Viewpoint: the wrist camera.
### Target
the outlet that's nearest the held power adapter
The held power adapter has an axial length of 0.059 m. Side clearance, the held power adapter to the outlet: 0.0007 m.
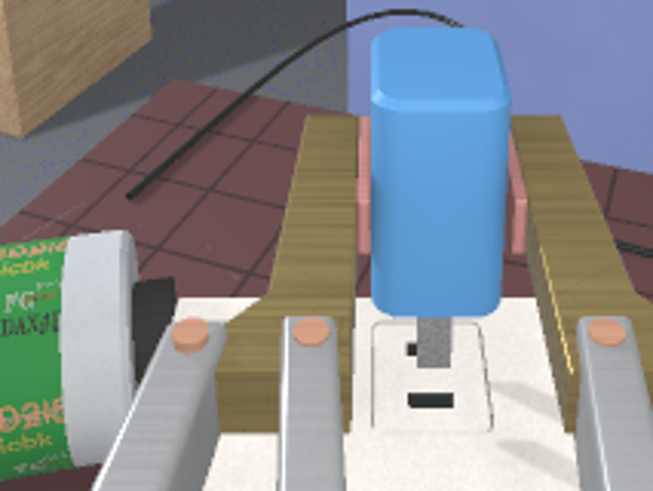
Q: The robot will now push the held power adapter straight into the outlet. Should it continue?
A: Yes. It's lined up and straight, so slide it straight in.
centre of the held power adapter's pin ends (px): (431, 340)
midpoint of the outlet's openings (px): (429, 373)
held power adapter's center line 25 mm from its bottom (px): (434, 230)
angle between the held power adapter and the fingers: 90°
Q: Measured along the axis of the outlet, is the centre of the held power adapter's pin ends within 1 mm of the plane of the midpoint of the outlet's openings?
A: no
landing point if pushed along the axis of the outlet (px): (430, 372)
